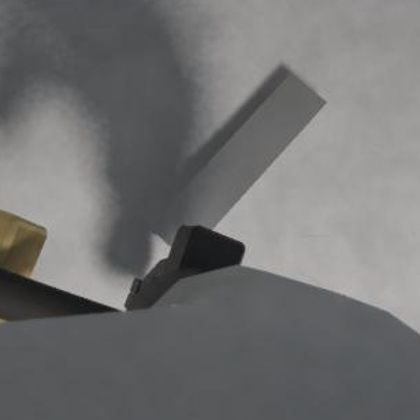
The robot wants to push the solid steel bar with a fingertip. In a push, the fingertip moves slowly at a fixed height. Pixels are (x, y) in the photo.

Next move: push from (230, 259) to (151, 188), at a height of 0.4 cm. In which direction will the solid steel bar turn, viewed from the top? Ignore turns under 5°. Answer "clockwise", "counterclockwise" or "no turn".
clockwise
